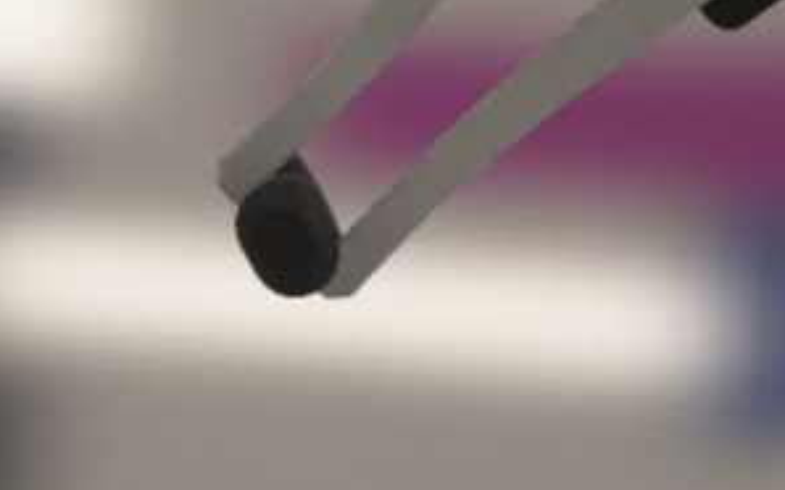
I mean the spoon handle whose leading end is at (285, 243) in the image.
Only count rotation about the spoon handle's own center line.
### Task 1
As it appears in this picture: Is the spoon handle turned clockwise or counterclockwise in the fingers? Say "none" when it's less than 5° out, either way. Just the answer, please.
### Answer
clockwise
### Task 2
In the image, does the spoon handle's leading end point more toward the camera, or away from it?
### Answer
toward
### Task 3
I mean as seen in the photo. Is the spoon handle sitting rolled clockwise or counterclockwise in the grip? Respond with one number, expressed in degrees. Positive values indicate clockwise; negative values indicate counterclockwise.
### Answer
+14
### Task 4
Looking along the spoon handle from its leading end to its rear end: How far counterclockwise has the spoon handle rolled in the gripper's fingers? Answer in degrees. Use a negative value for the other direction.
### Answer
-14
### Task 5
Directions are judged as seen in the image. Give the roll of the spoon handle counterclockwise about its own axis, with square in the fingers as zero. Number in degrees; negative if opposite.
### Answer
-14
